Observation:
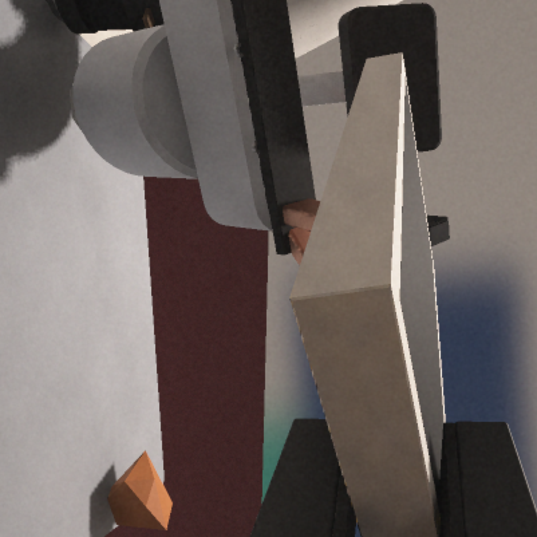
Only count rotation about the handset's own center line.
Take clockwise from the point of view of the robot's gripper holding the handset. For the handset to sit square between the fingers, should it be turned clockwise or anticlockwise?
Clockwise
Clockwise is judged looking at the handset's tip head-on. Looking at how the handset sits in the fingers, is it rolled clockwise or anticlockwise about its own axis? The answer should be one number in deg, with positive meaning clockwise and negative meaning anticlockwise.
10
